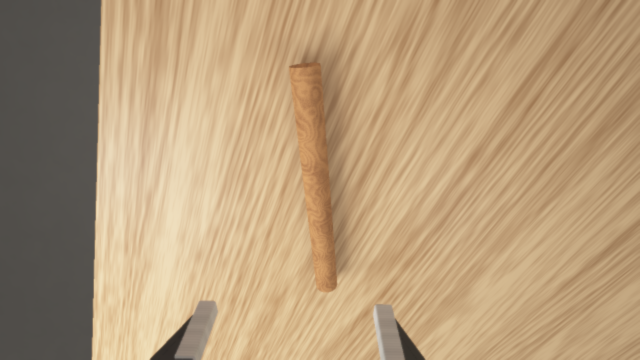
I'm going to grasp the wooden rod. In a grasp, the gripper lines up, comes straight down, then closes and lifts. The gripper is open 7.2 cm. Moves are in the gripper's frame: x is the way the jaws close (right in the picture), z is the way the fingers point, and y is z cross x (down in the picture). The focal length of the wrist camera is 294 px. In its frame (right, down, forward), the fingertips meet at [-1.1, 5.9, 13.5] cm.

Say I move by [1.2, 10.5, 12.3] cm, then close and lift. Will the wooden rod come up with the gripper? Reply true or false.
true

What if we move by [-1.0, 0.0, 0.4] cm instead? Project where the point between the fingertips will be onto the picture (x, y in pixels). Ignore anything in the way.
[275, 300]

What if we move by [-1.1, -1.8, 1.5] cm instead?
[273, 254]

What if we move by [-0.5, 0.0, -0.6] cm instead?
[283, 318]

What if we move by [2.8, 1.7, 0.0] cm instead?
[354, 332]

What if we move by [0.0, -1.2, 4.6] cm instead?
[301, 225]

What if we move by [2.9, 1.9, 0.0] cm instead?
[356, 334]

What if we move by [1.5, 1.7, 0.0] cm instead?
[326, 331]
